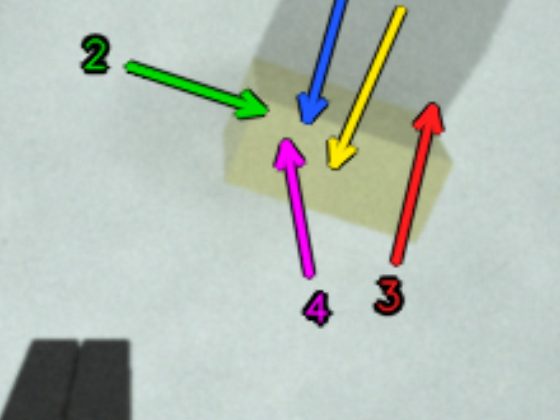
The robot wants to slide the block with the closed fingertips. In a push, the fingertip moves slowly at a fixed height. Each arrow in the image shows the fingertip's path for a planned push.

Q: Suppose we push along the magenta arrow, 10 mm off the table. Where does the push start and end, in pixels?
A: From (309, 274) to (286, 144)

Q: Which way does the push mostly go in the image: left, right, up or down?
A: up

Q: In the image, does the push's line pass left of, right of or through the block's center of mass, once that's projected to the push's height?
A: Left of it

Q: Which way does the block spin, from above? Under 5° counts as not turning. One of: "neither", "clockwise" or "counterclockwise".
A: clockwise
